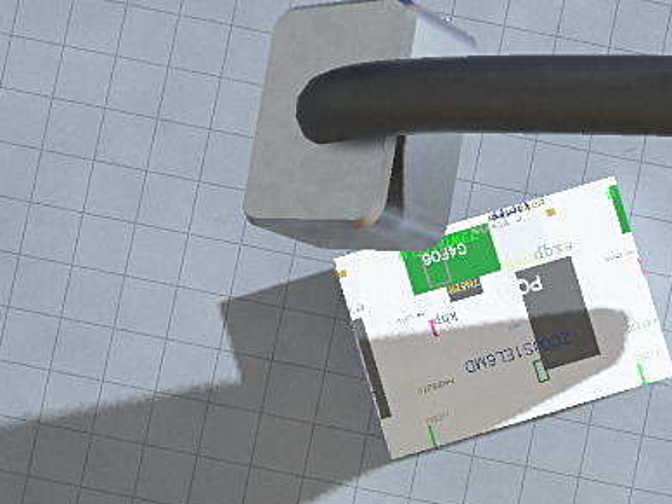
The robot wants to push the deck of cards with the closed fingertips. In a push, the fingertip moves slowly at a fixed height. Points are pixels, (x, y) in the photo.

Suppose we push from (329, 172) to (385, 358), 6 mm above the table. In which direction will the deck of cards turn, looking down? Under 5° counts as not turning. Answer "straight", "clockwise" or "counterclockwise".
counterclockwise
